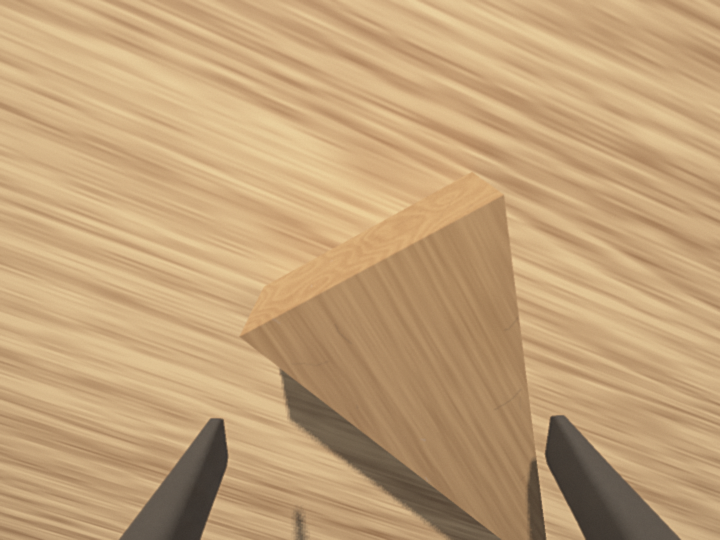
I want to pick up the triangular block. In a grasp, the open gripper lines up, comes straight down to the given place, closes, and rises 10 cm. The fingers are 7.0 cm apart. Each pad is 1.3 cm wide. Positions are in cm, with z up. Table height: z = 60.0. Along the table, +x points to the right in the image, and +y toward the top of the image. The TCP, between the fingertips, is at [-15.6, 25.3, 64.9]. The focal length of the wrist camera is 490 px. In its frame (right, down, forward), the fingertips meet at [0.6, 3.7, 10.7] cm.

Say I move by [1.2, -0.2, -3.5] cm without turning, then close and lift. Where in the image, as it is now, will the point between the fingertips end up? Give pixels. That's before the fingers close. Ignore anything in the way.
[422, 361]

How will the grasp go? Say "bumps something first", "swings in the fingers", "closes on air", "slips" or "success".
success

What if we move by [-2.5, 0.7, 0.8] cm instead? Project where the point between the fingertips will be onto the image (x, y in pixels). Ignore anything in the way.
[262, 435]

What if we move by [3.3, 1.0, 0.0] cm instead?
[541, 397]

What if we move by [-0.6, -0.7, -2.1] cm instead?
[360, 406]

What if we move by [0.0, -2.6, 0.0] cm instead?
[384, 528]
